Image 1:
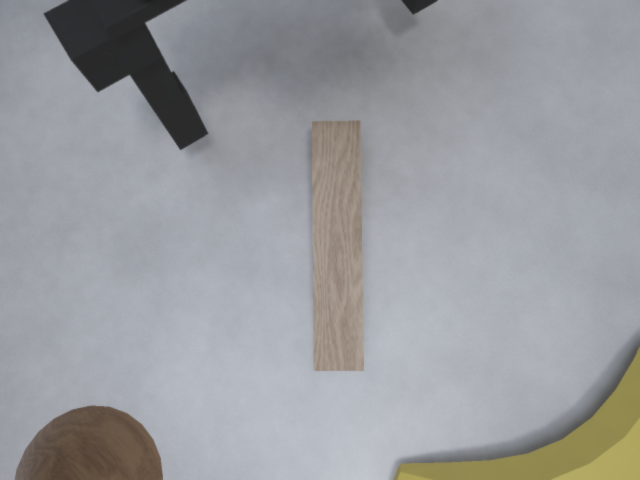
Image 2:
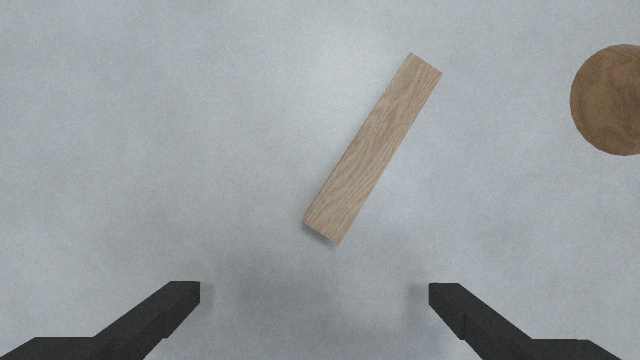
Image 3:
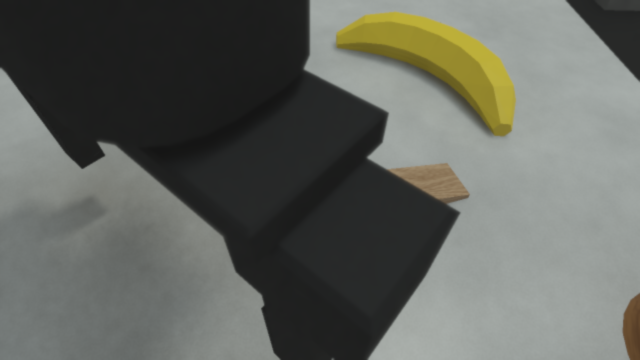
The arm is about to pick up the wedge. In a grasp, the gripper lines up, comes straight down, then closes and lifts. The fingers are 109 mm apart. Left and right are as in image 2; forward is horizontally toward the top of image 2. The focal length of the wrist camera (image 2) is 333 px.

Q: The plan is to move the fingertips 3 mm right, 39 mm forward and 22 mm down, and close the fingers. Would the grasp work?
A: Yes
